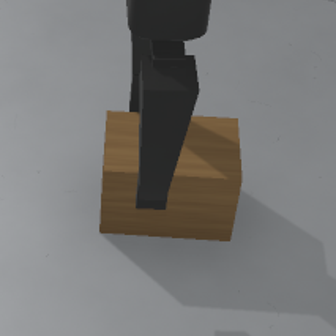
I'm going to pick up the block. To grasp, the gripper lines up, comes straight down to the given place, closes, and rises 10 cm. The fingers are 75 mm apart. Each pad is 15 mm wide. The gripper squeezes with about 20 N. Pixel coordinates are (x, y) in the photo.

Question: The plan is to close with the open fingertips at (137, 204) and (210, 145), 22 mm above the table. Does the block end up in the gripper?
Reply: No
